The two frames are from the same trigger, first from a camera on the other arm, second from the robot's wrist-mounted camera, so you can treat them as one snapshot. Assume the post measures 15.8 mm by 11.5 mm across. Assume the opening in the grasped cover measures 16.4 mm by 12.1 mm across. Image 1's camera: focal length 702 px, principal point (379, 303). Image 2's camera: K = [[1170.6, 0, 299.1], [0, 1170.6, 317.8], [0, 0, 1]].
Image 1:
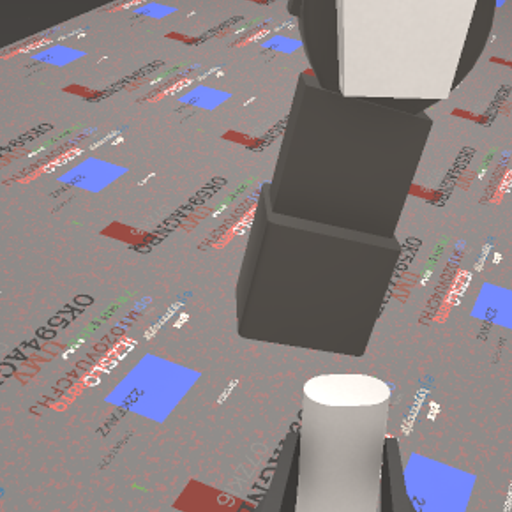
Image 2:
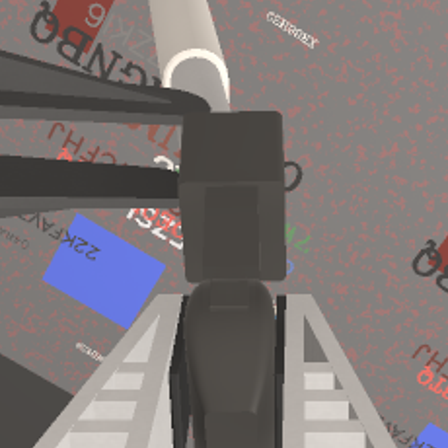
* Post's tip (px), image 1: (347, 389)
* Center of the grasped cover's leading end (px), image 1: (297, 321)
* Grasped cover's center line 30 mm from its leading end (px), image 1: (346, 161)
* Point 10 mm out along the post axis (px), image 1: (351, 339)
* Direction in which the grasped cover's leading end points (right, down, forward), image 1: [-0.31, 0.85, 0.42]
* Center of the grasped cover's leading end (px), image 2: (234, 161)
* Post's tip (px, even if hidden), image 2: (216, 180)
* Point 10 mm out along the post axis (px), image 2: (221, 203)
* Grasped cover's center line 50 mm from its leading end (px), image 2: (232, 358)
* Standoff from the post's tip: 12.4 mm
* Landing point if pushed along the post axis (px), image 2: (227, 134)
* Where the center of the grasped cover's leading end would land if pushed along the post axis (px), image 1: (294, 383)

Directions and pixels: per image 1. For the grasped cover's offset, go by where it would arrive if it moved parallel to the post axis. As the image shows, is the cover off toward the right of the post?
No

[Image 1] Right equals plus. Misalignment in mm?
-9.7 mm

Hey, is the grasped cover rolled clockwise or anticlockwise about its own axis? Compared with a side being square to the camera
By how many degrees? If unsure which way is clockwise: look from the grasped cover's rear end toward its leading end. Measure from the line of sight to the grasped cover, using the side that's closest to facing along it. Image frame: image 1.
Anticlockwise, 14°

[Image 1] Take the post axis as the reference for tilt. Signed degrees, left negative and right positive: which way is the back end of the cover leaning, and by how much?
+12°

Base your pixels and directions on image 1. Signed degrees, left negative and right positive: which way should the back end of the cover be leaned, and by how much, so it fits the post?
-12°

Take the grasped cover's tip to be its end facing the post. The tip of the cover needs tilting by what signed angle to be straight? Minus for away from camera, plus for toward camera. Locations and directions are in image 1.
+5°

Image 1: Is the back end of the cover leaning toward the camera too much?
Yes

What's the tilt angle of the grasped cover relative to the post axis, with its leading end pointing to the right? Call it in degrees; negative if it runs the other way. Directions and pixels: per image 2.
9

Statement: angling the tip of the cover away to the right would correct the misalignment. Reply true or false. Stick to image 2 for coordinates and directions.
false
